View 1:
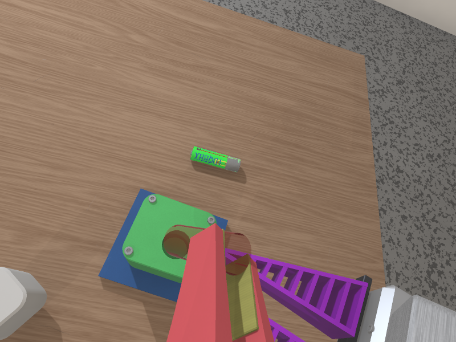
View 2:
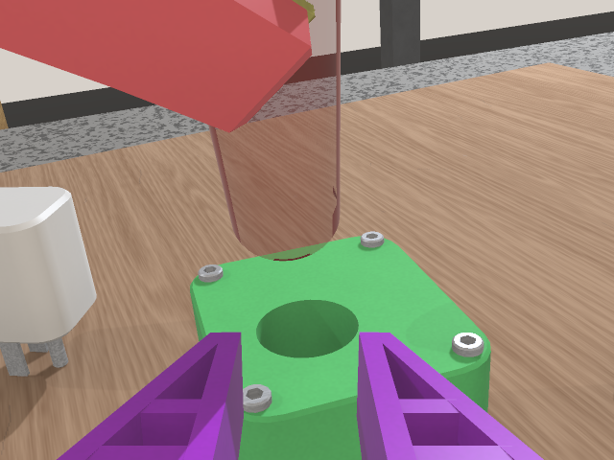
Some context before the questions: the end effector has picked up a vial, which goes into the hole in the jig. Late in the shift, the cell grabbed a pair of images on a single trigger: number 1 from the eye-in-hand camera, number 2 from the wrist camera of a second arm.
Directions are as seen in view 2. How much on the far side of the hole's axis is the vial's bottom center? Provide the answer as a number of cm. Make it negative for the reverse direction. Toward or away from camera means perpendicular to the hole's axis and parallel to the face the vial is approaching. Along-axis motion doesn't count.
0.04
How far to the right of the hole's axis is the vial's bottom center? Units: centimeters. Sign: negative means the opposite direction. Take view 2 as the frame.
-0.20
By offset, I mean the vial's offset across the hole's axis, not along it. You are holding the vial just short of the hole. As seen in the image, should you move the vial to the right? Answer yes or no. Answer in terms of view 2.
Yes
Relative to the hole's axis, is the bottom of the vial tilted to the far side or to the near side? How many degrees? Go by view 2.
far side, 31°
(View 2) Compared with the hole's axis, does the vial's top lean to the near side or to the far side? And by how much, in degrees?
near side, 31°
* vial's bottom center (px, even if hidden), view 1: (176, 240)
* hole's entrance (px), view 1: (176, 244)
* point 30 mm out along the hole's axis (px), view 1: (180, 235)
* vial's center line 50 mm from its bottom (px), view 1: (226, 251)
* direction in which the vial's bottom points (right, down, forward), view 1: [-0.63, 0.08, 0.77]
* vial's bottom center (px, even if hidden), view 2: (285, 217)
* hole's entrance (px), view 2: (307, 326)
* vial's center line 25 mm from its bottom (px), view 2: (274, 122)
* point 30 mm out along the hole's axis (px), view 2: (294, 185)
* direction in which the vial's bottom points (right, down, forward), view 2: [0.05, 0.55, 0.84]
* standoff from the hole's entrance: 2.37 cm
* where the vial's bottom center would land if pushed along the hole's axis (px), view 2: (296, 326)
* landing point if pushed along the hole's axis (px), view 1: (174, 246)
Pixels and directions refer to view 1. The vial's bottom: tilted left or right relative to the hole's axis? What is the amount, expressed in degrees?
left, 26°
